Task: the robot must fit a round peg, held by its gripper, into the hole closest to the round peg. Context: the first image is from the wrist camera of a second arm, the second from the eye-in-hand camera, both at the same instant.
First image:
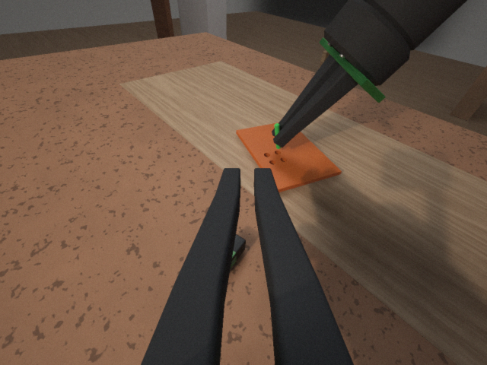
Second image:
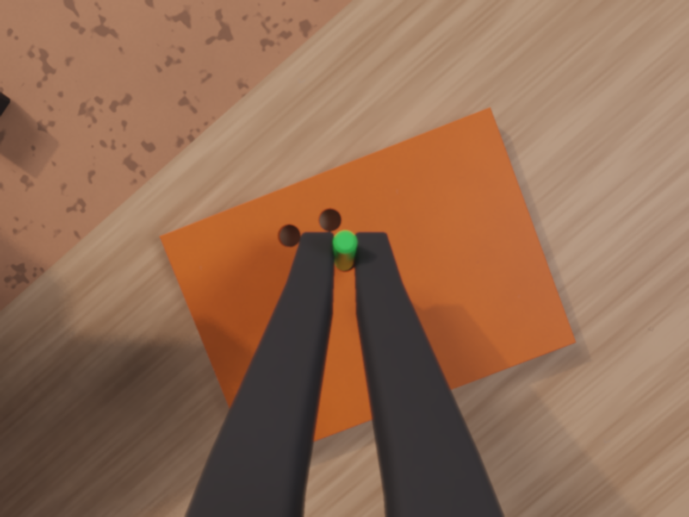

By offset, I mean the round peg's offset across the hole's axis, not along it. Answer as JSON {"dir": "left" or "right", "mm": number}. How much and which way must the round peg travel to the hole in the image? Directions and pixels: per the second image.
{"dir": "right", "mm": 0.7}

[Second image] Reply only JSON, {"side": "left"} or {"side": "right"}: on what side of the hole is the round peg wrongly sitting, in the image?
{"side": "left"}

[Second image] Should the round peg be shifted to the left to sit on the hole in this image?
No

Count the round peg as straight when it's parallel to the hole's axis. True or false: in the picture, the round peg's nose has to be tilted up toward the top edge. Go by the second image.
True
